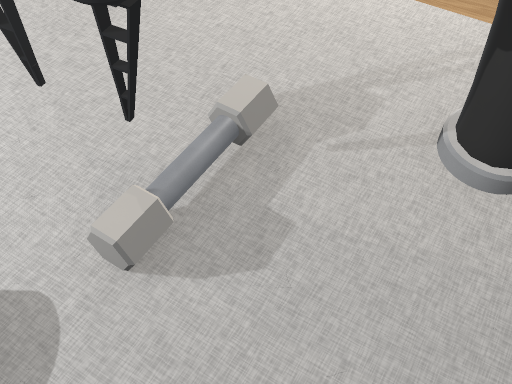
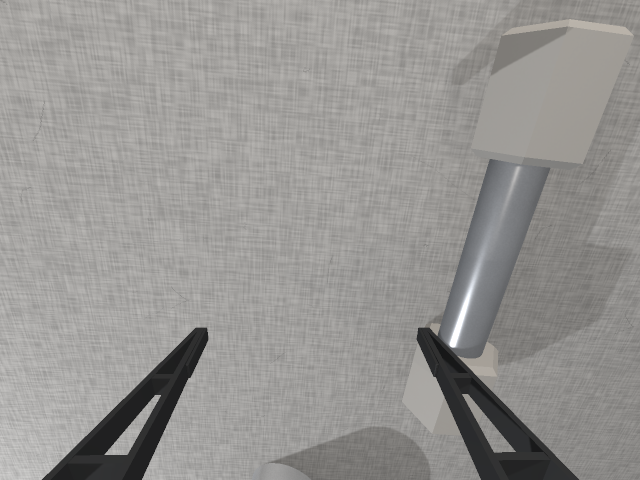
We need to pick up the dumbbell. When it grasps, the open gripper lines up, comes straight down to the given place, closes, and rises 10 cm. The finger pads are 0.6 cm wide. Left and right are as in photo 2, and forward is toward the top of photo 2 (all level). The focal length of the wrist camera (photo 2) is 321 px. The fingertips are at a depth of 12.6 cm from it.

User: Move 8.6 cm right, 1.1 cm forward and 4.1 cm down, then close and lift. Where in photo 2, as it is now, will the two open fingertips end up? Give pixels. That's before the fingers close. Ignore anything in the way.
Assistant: [404, 261] and [565, 261]

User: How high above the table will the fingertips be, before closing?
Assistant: 1.9 cm

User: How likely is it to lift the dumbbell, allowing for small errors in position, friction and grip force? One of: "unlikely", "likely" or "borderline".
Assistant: likely

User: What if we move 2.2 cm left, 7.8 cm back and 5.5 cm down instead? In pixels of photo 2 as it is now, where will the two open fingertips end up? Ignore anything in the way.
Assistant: [214, 379] and [343, 378]
